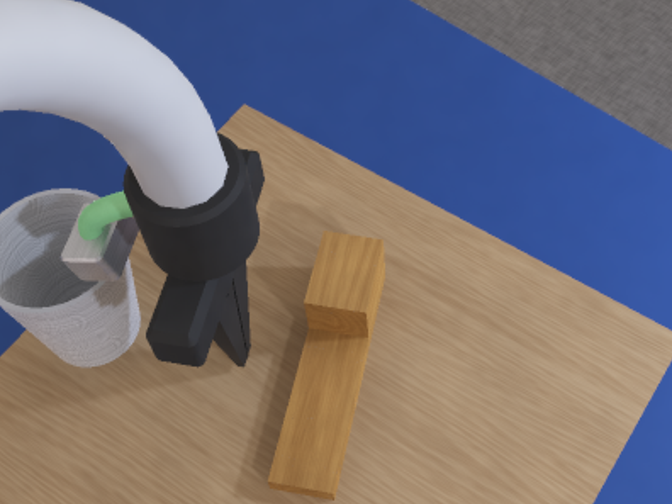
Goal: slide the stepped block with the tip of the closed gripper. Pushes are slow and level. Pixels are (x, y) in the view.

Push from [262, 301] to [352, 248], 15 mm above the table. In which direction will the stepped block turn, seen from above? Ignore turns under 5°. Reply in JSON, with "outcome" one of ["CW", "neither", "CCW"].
{"outcome": "CW"}
